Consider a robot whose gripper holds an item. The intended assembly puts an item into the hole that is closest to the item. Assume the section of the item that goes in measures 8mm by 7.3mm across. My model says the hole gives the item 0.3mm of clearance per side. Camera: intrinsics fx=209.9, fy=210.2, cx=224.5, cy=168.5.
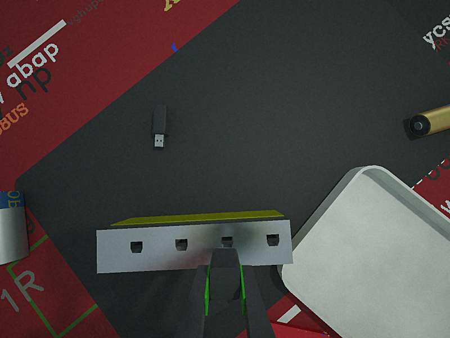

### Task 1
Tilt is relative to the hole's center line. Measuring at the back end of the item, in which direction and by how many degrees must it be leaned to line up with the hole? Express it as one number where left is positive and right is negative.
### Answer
+2°
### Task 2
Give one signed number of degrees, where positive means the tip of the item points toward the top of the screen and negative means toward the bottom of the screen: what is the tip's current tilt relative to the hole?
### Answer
-2
